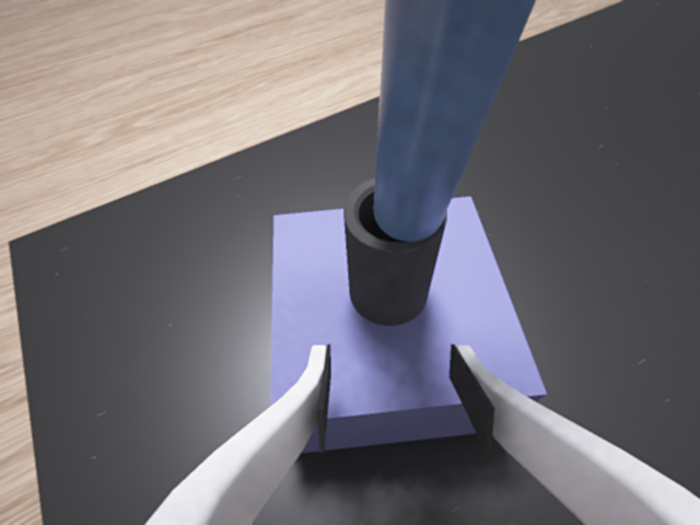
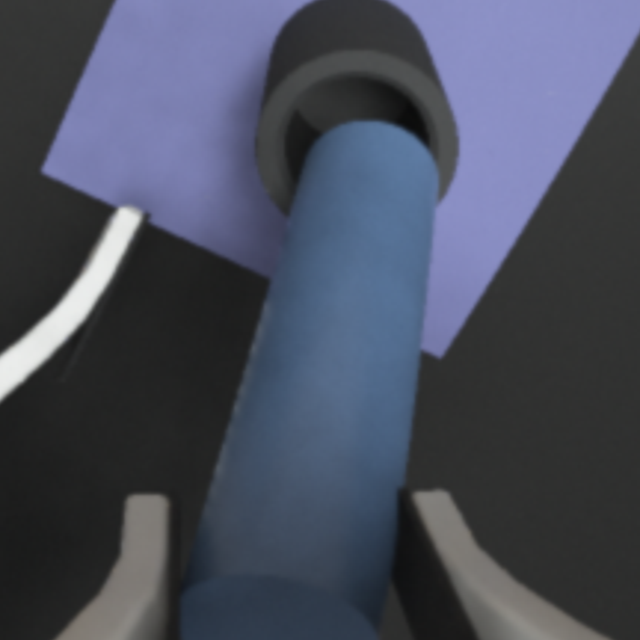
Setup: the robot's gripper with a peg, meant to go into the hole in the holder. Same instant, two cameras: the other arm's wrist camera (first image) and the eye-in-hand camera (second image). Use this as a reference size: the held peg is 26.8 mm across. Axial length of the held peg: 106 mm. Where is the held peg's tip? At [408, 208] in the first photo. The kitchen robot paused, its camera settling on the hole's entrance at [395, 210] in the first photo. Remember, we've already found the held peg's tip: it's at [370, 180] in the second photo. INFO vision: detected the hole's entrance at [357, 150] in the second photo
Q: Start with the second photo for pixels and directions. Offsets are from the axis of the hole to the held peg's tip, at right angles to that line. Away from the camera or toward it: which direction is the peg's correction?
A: Toward the camera.

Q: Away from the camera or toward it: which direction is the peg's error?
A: Away from the camera.

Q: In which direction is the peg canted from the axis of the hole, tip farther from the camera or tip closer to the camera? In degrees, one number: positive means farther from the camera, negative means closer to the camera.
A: -12

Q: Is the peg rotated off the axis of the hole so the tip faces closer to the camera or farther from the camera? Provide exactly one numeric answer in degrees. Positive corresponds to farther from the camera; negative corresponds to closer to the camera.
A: -12

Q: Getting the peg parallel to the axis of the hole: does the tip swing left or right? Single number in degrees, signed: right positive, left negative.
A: -9

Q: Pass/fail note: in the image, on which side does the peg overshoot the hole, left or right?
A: Right
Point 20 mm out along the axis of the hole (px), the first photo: [398, 171]
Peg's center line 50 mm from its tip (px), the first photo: [429, 118]
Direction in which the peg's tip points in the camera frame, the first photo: [0.03, 0.35, 0.94]
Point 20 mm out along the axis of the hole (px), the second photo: [360, 185]
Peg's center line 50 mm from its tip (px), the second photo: [337, 348]
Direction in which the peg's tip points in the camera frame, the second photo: [0.24, -0.60, 0.76]
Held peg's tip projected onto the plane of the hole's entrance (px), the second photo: [370, 173]
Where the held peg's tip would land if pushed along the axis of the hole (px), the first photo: [408, 215]
